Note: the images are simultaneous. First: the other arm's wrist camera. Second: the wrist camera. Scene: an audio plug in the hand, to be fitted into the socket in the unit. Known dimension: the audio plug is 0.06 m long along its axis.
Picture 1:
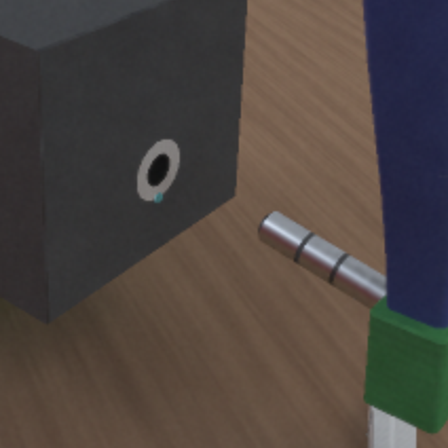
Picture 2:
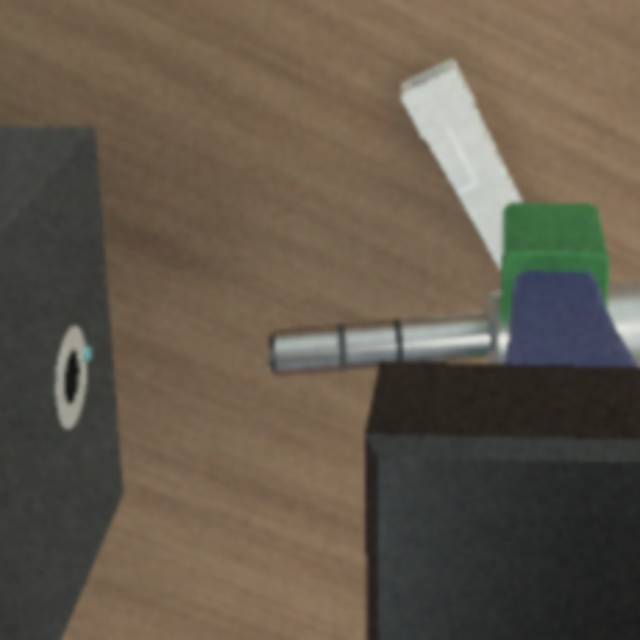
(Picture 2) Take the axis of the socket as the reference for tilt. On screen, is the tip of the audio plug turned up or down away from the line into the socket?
down
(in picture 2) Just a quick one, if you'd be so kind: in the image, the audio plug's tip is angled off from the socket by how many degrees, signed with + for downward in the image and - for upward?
+4.6°
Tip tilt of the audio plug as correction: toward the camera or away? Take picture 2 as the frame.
As correction, the tip should be tilted 7.7° away from the camera.
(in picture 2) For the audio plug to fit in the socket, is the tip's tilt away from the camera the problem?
No
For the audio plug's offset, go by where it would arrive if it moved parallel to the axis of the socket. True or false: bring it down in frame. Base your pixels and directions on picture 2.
True
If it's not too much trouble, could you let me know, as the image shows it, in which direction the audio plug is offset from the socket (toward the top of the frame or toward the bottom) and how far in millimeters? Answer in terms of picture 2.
Toward the top of the frame, 2.7 mm
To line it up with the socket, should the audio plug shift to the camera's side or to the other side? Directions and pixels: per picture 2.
the camera's side
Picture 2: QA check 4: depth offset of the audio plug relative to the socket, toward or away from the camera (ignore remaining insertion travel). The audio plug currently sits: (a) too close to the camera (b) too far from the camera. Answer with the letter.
b
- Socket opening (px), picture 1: x=158, y=170
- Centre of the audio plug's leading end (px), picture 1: x=264, y=223
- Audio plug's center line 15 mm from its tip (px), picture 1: x=331, y=264
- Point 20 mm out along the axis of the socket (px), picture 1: x=239, y=206
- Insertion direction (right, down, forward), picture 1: [-0.81, -0.29, 0.51]
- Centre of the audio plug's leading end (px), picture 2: x=268, y=353
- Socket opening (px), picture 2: x=71, y=377
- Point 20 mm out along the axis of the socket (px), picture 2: x=228, y=375
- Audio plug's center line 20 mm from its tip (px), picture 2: x=418, y=340
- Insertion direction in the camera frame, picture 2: [-1.00, 0.00, -0.06]
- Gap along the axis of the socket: 24.8 mm
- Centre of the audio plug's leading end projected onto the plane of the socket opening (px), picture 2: x=76, y=355
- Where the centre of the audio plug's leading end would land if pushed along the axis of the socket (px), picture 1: x=163, y=178
